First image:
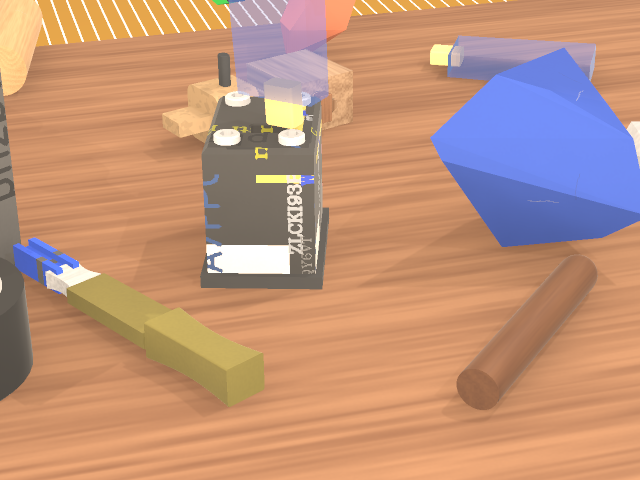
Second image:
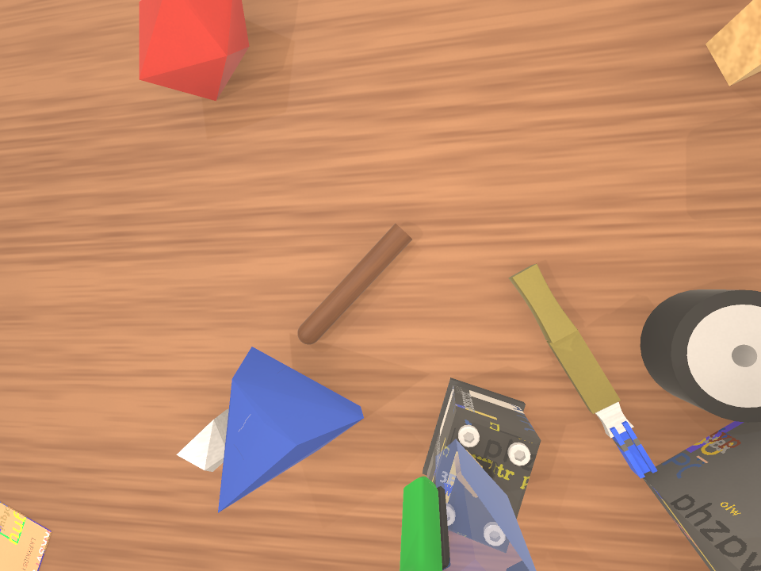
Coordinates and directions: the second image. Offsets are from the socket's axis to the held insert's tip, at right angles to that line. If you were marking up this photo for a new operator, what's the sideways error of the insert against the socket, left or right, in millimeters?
Left, 3.7 mm
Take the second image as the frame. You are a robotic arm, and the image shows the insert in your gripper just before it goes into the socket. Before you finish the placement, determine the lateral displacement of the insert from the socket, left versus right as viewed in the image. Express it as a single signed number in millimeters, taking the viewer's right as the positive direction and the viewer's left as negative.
-3.7 mm
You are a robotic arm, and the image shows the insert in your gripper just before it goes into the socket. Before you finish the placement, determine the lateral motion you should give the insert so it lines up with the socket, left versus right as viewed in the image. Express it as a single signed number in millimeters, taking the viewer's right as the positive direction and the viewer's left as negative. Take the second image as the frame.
+3.7 mm
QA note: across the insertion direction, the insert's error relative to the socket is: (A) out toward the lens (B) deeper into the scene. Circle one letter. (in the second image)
A
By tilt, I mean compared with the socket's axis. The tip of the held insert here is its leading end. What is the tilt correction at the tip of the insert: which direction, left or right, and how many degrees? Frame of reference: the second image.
Right, 2°
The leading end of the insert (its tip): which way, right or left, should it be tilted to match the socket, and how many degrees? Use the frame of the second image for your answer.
Right, 2°
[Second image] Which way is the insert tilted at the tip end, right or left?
Left
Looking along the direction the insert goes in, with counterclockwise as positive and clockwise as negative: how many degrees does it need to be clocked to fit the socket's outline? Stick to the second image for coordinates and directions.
30°
